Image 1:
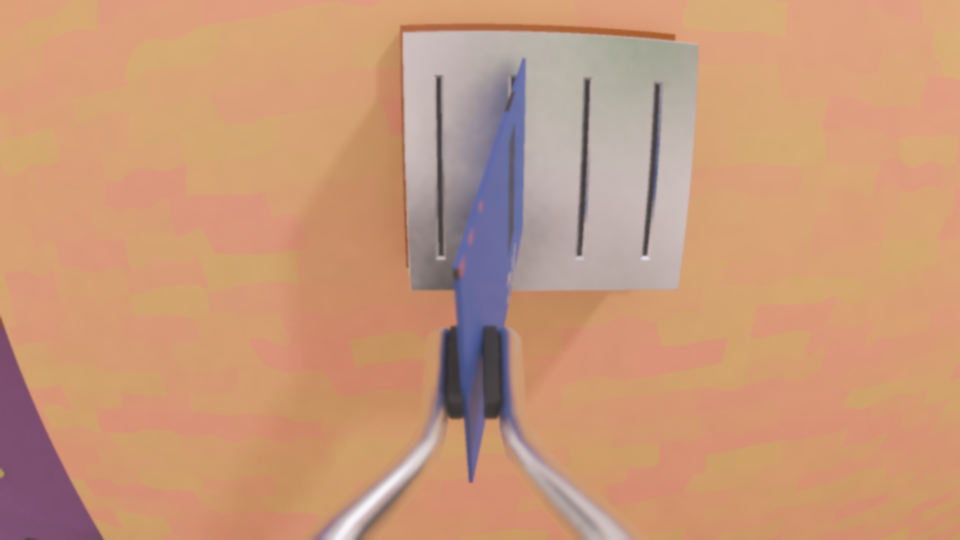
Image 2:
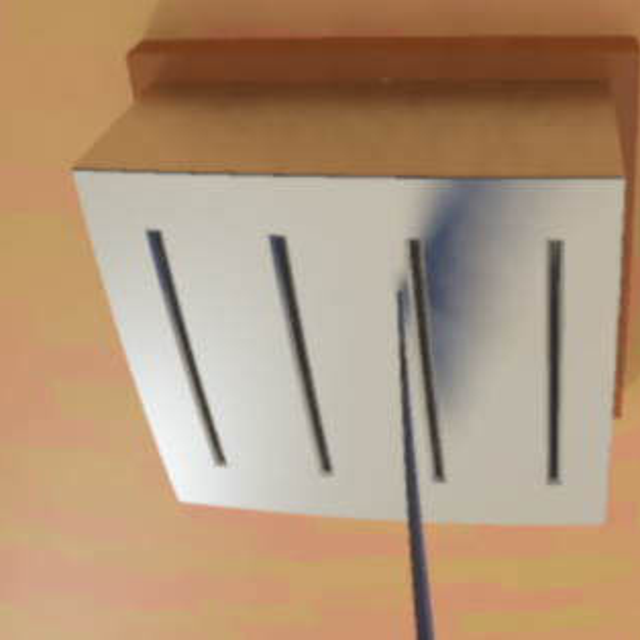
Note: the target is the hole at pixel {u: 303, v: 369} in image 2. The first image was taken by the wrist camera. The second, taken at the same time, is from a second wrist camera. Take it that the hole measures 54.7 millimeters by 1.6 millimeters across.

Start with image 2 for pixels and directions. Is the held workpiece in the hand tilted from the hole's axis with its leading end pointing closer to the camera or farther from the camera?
farther
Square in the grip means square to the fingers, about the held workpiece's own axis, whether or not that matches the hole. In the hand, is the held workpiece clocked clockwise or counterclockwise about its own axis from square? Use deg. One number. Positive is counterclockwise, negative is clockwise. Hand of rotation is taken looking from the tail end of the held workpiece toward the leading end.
2
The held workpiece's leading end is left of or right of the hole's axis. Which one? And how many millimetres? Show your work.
Leading end at (411, 440), hole at (303, 369)
Gap along the axis ≈ 8.9 mm
Pushed straight in, it lands at (417, 404)
Its miss has a component of 120.0 px right
Scale that way ≈ 5.75 px/mm
Offset = 120.0 / 5.75 = 20.9 mm
Final answer: right, 20.9 mm
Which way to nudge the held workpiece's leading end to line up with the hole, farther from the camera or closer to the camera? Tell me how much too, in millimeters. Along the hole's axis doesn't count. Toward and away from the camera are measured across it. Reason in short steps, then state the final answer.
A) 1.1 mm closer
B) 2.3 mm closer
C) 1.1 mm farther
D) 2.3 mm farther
Image 2: leading end at (411, 440), hole at (303, 369)
Image 1: leading end at (523, 150), hole at (584, 171)
Let g be the gap along the axis, d the offset away from image 2's camera, and s the offset to the right in image 2
s ≈ 20.9 mm
In image 2 it looks 5.6 mm out along the axis: 0.7 g + 0.71 d - 0.07 s = 5.6
In image 1 it looks 7.1 mm across the axis (down is positive): -0.92 d + 0.39 s = 7.1
Solving: g = 8.9 mm, d = 1.1 mm
Final answer: A
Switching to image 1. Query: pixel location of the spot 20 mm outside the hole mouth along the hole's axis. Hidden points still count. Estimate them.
(599, 184)
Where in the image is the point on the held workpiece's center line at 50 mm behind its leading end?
(497, 260)
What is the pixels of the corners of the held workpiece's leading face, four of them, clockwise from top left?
(522, 62), (526, 62), (522, 225), (519, 225)
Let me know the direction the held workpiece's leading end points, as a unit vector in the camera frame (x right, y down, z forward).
[0.18, -0.62, 0.76]
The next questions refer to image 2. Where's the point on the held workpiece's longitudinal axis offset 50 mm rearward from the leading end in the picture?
(427, 622)
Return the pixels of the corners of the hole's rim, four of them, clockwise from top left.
(273, 242), (283, 242), (330, 472), (321, 471)
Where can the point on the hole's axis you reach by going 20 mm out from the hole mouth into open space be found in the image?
(275, 451)
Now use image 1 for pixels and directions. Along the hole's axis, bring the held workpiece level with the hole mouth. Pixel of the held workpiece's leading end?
(520, 146)
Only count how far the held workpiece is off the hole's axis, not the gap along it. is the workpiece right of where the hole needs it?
no
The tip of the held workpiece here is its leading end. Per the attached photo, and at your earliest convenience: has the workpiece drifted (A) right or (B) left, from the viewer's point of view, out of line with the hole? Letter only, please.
B
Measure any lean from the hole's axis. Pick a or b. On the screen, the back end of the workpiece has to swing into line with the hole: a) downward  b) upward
b
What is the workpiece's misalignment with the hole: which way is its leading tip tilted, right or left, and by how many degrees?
Right, 10 degrees
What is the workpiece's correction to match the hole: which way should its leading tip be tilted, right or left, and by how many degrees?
Left, 10 degrees
